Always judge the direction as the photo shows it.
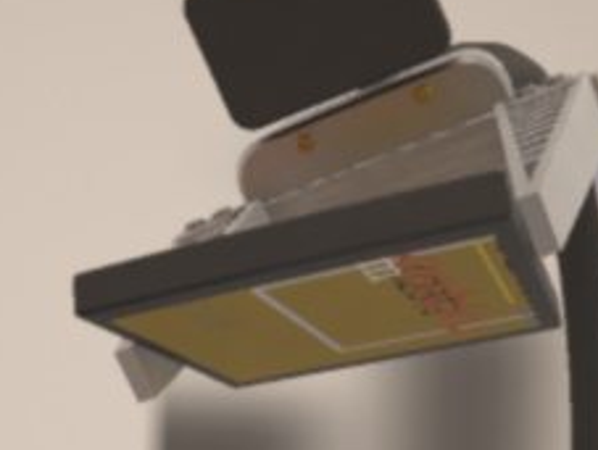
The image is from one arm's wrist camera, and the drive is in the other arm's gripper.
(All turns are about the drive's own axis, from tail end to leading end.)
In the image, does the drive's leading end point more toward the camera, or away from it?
Toward
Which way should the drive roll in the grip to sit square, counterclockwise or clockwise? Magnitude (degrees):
Counterclockwise, 8.5 deg
